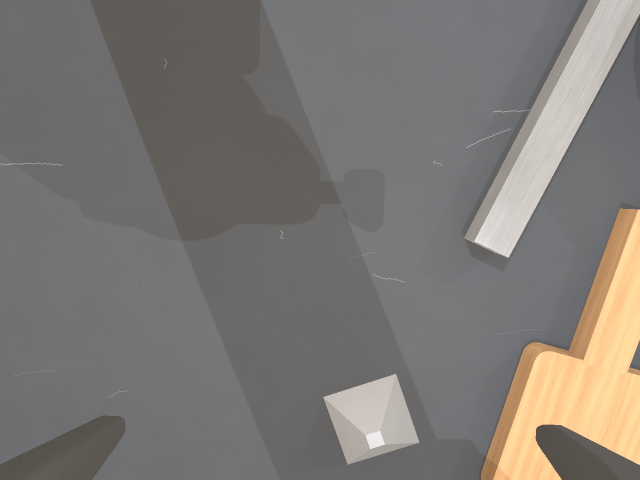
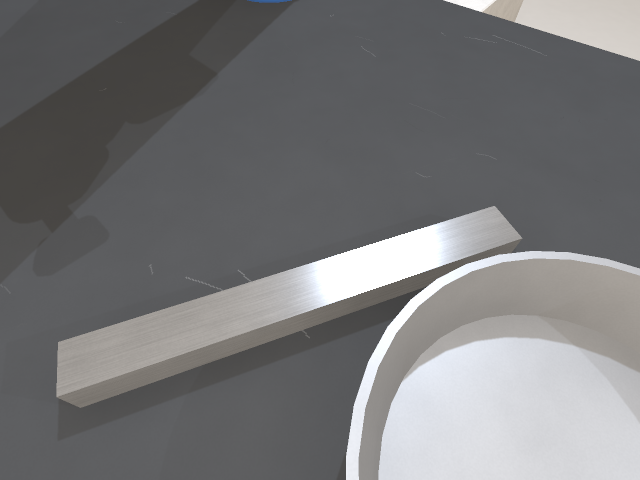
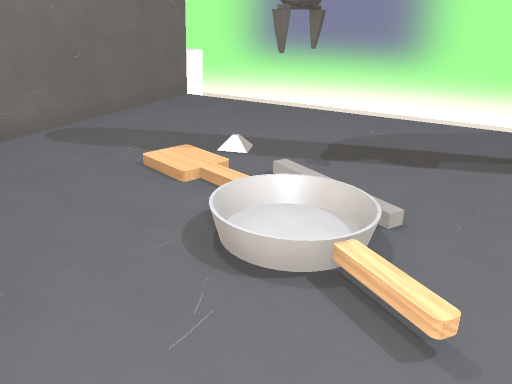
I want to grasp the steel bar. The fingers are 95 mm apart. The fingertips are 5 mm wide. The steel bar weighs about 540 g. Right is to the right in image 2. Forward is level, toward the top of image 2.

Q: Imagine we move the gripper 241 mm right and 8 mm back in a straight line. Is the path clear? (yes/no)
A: yes
